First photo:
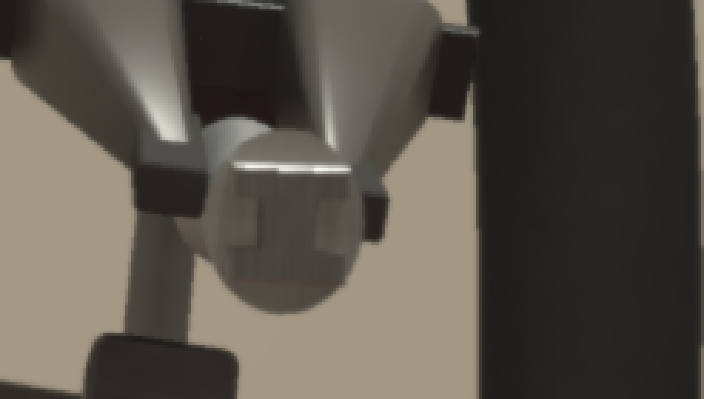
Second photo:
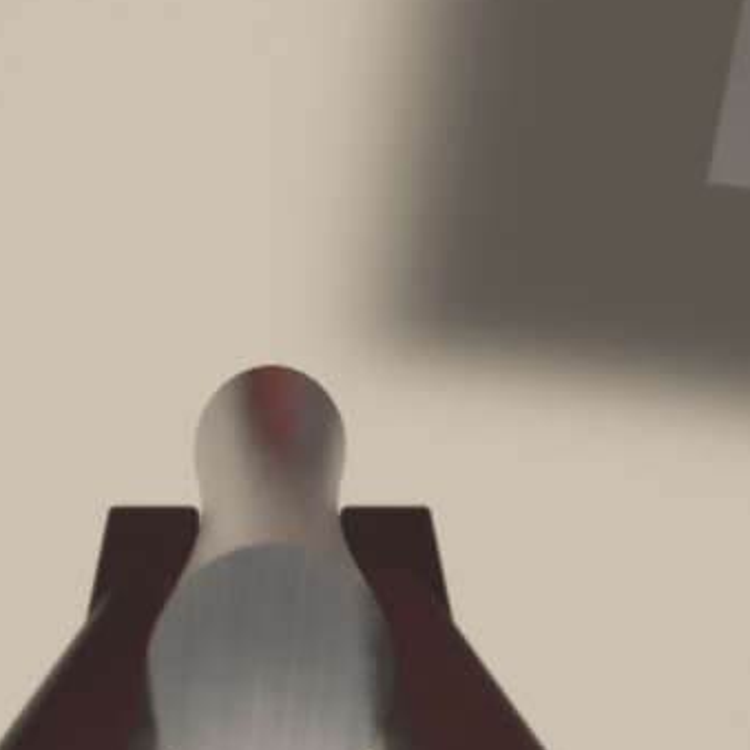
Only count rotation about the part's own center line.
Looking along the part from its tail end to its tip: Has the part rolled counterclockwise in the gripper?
no
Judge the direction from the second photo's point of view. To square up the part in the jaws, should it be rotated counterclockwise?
yes
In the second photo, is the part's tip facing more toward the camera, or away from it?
away
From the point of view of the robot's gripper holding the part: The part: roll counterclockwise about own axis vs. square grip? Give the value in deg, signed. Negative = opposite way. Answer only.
-5
